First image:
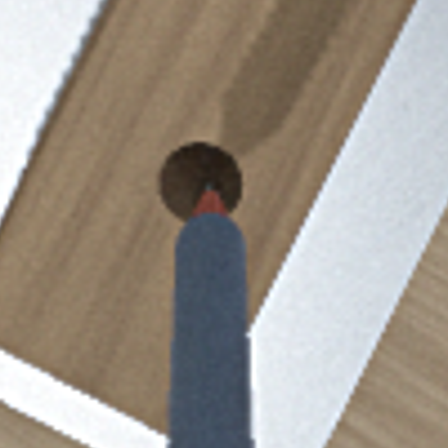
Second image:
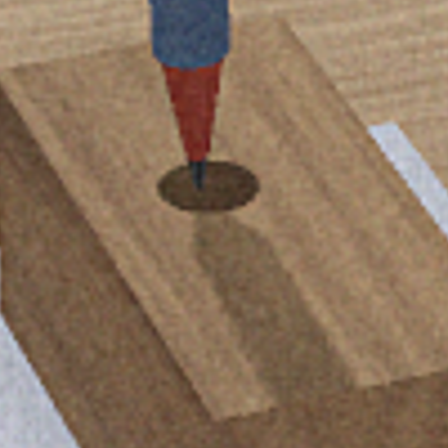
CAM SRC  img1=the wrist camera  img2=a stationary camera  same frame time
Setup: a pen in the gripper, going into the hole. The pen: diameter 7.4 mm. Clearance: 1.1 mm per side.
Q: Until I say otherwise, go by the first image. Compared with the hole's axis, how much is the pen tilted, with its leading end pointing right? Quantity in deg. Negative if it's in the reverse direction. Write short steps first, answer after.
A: Leading end at (210, 186)
50 mm back along its center line: (210, 422)
If it were straight, that would be at (179, 420)
The difference has a component of 31.2 px right
At about 11.63 px/mm, that's 31.2 / 11.63 = 2.7 mm
Its back end leans asin(2.7 / 50) = 3° that way, so its leading end points left
Final answer: -3
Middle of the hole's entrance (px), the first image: (200, 184)
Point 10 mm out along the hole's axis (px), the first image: (195, 221)
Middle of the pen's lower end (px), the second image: (199, 189)
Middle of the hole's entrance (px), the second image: (208, 186)
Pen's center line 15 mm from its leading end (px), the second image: (191, 54)
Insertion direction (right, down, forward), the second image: [-0.04, 0.90, 0.43]
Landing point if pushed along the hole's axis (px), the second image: (199, 190)
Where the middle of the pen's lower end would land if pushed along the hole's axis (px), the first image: (210, 185)
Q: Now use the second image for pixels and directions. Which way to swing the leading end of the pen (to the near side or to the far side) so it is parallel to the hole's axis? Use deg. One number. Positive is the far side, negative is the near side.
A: -2
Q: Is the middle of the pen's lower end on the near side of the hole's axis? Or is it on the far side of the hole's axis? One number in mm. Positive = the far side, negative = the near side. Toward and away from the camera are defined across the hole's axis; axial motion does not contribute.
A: -0.7
